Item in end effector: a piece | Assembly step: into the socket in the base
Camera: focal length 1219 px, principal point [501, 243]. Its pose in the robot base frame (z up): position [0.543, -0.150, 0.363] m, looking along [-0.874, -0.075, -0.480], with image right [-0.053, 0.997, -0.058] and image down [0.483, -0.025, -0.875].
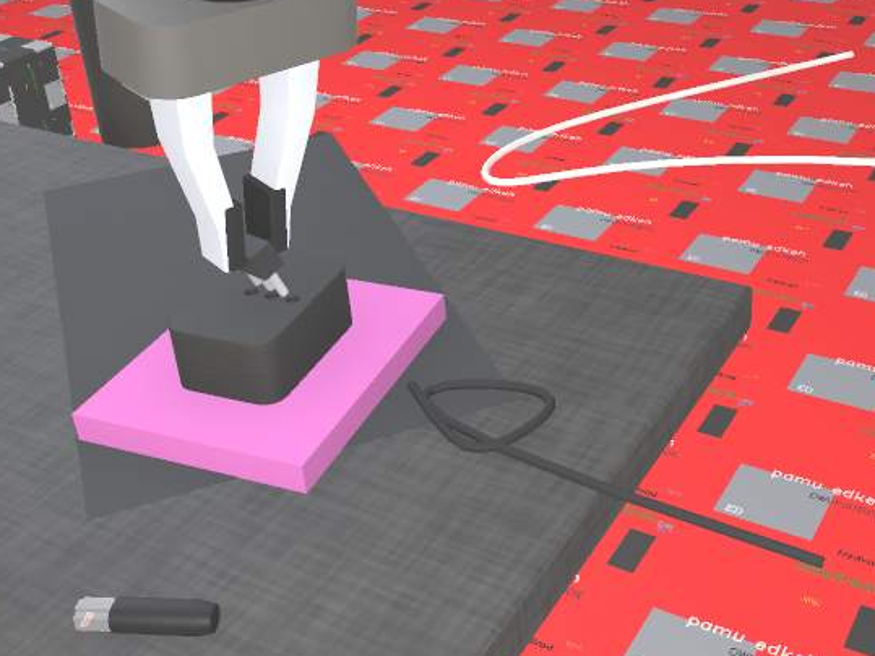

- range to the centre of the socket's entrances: 62.9 cm
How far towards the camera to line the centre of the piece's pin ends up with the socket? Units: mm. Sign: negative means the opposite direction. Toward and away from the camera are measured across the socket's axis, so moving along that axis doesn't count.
-0.2
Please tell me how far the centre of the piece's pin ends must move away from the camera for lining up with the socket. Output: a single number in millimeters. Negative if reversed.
0.2
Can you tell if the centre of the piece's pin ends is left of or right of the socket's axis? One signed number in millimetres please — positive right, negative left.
0.3
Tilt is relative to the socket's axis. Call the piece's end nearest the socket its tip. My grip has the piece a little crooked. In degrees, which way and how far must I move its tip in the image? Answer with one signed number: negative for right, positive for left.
21°
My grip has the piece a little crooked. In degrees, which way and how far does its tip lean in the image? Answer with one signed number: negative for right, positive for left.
-21°
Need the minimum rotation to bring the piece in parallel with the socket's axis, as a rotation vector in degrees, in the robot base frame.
[-19, -10, 0]
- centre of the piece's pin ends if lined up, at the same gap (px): [270, 287]
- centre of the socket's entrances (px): [272, 295]
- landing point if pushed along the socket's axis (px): [272, 295]
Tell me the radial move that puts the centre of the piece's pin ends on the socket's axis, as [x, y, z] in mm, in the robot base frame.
[-0.1, -0.4, 0.0]
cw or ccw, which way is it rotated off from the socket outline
cw
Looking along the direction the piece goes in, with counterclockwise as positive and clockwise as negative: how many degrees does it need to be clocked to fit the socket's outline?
23°
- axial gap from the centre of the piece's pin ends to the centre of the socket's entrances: 4.4 mm
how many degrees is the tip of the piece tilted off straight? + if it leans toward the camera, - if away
-4°
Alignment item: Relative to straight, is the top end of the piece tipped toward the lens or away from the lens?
The top end is tipped 4° toward the lens.
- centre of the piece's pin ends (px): [271, 287]
